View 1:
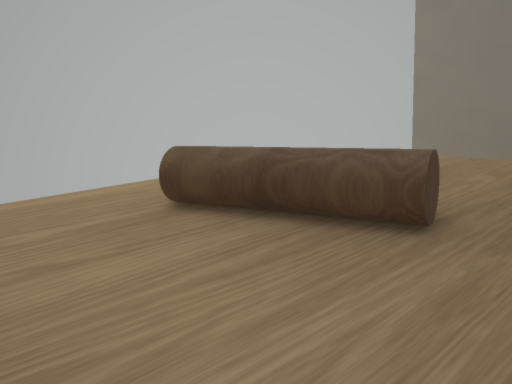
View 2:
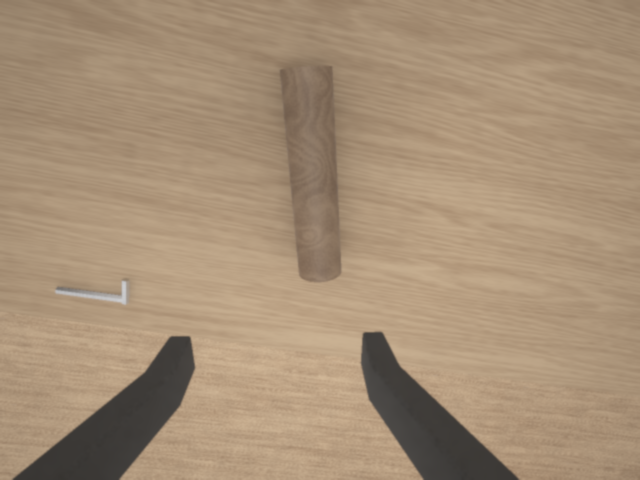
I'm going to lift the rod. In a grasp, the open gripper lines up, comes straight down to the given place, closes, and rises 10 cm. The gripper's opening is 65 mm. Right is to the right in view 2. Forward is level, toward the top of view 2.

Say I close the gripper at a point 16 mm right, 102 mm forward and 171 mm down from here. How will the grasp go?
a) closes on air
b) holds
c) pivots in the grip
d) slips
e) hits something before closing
b
